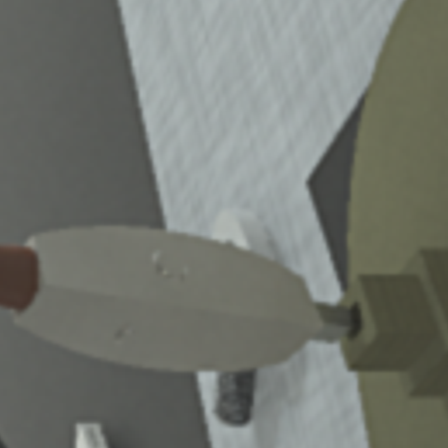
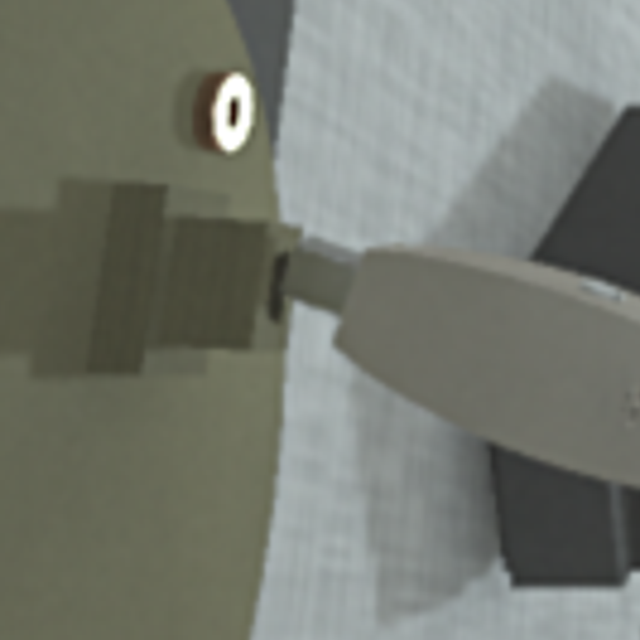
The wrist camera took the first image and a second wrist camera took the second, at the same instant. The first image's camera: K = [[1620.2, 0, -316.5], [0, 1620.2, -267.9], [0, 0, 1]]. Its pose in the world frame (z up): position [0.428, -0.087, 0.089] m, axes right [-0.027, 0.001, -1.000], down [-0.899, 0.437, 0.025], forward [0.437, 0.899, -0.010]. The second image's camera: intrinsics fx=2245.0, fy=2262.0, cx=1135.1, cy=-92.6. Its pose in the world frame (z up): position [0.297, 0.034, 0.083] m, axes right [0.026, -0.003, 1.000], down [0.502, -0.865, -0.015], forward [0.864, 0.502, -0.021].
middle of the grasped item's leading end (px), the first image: [339, 326]
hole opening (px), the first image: [352, 323]
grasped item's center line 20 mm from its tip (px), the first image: [172, 301]
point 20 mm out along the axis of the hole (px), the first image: [163, 322]
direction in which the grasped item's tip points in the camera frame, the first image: [0.94, 0.22, 0.25]
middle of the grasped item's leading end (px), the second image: [293, 267]
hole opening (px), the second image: [278, 287]
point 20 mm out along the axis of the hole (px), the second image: [561, 304]
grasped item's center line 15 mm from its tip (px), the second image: [490, 339]
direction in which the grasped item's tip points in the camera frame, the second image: [-0.94, -0.32, 0.08]
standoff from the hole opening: 1 mm
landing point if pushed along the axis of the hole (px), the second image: [282, 266]
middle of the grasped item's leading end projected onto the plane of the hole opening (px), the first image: [346, 326]
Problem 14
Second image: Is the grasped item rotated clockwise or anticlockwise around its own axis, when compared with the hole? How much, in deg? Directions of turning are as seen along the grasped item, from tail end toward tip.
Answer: anticlockwise, 7°
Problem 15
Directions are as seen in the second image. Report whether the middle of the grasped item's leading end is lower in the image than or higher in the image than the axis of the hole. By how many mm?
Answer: higher, 1 mm
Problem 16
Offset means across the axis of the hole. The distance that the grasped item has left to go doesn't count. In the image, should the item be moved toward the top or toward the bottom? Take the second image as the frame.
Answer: Bottom
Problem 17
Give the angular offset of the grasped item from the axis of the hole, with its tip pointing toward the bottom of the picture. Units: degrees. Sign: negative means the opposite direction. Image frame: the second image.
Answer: -16
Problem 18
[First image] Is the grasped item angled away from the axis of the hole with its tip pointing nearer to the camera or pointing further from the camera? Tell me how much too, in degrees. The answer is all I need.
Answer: further, 14°
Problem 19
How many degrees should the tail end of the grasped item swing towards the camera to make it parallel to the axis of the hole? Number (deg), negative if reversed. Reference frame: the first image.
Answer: -14
